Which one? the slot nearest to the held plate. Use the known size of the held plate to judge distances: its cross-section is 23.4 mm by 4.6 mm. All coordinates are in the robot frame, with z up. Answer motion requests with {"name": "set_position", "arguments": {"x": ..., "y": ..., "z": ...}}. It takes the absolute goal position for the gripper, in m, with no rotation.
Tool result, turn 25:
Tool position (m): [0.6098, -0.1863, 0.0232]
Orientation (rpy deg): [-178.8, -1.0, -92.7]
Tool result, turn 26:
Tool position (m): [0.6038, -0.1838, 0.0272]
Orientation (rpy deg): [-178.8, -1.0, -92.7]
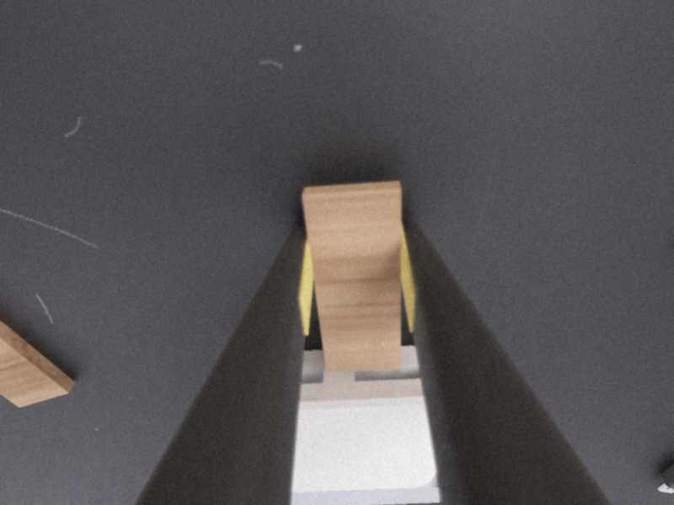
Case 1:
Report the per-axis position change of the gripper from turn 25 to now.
[-0.0060, 0.0025, 0.0040]
